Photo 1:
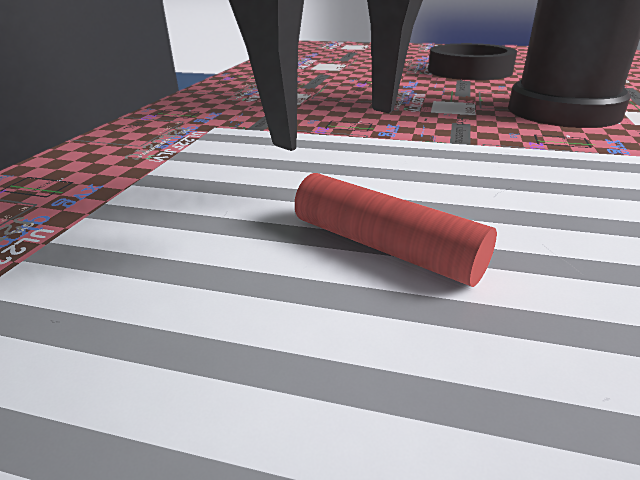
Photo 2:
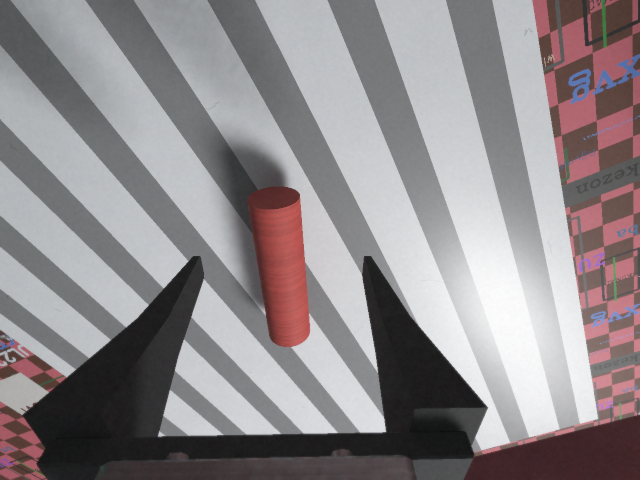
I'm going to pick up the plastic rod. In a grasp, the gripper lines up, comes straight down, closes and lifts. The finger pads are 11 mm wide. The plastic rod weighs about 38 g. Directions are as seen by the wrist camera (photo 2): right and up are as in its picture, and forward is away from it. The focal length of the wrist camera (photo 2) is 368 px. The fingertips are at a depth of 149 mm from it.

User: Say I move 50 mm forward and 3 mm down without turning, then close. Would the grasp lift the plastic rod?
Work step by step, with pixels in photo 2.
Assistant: Open fingertips: [231, 265] and [352, 264]
Their height above the table: 9 mm
Way in: clear.
The fingers overlap it by 16 mm from their tips.
Width at the pads: 24 mm
Once gripped, the pads press on it head-on.
Weight: about 38 g
Center of mass: [282, 272], 2 mm horizontally from the middle of where it's gripped
The pads can hold that.
Answer: Yes

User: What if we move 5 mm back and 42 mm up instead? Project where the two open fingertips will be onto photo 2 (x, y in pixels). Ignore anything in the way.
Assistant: [198, 160] and [364, 161]

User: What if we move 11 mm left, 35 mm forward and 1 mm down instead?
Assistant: [202, 262] and [332, 262]

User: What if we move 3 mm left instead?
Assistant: [193, 265] and [354, 265]

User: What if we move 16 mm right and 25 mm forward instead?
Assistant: [252, 262] and [389, 261]

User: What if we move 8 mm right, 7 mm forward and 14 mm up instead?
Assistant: [227, 231] and [379, 231]

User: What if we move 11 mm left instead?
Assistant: [174, 265] and [335, 265]

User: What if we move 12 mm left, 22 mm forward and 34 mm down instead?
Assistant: [191, 335] and [332, 334]
